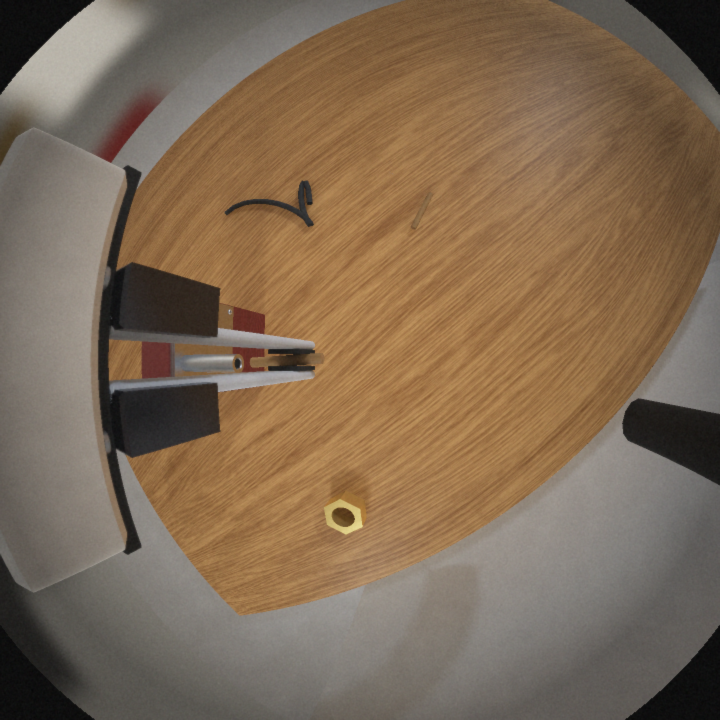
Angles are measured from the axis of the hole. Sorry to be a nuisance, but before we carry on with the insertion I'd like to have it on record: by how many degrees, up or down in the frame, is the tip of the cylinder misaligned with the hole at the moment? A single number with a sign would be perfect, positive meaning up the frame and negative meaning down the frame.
-3°
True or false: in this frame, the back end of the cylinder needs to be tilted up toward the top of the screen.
False
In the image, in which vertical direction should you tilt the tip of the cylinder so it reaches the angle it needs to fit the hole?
Up
